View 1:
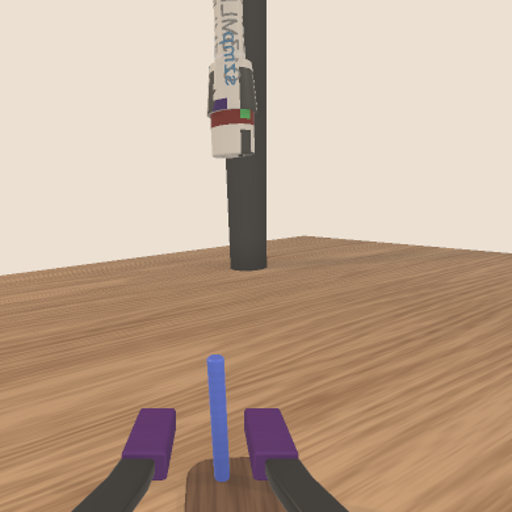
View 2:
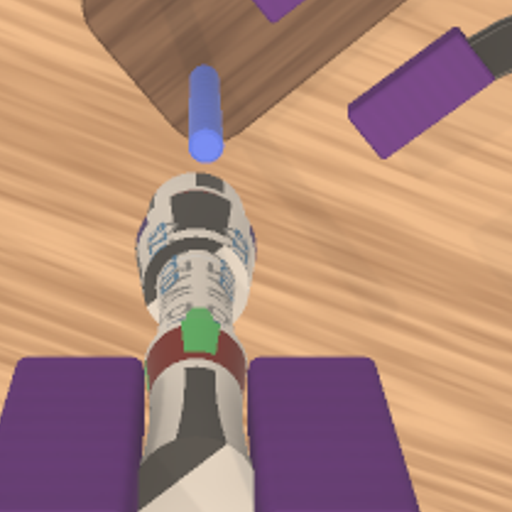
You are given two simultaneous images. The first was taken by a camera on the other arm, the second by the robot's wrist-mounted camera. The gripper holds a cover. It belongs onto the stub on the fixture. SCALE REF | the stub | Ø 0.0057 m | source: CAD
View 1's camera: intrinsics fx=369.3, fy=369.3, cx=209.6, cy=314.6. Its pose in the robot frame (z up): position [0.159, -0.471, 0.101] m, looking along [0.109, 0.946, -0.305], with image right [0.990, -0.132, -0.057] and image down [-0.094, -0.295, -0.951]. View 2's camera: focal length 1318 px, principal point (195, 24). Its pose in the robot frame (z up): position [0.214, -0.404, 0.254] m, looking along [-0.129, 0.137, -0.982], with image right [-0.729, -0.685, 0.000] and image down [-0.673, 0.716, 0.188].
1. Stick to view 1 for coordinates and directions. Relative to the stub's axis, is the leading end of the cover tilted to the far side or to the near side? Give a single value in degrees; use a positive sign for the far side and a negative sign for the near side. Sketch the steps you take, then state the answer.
Leading end at (233, 155)
30 mm back along its center line: (228, 20)
If it were straight, that would be at (228, 20)
The difference has a component of 0.0 px to the far side
At about 1.89 px/mm, that's 0.0 / 1.89 = 0.0 mm
Its rear end leans asin(0.0 / 30) = 0° that way
=> 0
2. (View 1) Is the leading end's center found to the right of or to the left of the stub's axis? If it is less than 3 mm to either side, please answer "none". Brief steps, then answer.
Leading end at (233, 155), stub at (215, 357)
Gap along the axis ≈ 59.5 mm
Pushed straight on, it lands at (240, 361)
Its miss has a component of 25.0 px right
Scale that way ≈ 3.14 px/mm
Offset = 25.0 / 3.14 = 8.0 mm
=> Right
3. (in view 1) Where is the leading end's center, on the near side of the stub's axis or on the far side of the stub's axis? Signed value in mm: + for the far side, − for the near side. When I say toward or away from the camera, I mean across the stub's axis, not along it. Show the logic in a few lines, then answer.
View 1: leading end at (233, 155), stub at (215, 357)
View 2: leading end at (195, 218), stub at (206, 147)
Let g be the gap along the axis, d the offset away from view 1's camera, and s the offset to the right in view 1
s ≈ 8.0 mm
In view 1 it looks 52.5 mm out along the axis: 0.91 g + 0.41 d - 0.01 s = 52.5
In view 2 it looks -1.4 mm across the axis (right is positive): -0.81 d - 0.59 s = -1.4
Solving: g = 59.6 mm, d = -4.1 mm
=> -4.1
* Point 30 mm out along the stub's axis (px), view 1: (210, 265)
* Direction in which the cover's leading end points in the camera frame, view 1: [0.06, 0.95, 0.30]
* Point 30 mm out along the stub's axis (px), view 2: (207, 208)
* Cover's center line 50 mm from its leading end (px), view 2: (195, 434)
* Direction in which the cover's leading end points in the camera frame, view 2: [0.00, -0.19, 0.98]
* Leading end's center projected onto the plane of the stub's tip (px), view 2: (195, 93)
